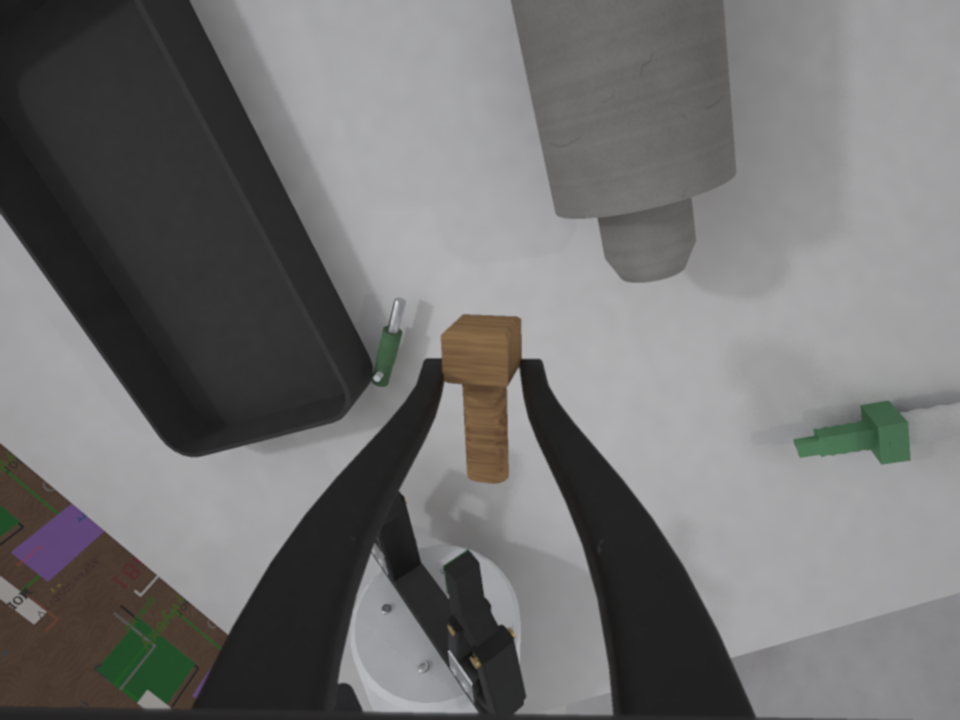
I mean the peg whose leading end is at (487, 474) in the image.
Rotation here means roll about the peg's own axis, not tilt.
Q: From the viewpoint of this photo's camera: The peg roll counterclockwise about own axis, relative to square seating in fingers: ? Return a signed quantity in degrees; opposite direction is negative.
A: -15
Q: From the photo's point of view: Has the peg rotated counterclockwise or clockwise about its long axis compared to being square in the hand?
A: clockwise
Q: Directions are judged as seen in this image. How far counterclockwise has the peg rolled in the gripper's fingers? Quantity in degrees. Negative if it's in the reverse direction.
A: -15
